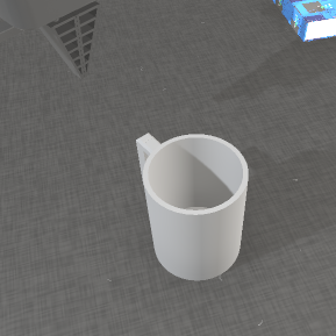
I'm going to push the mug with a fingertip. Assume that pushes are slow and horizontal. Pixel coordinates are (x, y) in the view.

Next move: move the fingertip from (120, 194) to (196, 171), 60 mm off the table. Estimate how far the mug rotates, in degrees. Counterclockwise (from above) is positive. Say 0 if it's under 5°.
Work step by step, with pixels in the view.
In the view, it goes mostly right.
The center of mass is at (191, 209). Projected to the push's height, it's at (190, 191).
The push's line passes above the center of mass.
Pushing right, above the center of mass, turns it clockwise.
Answer: -46
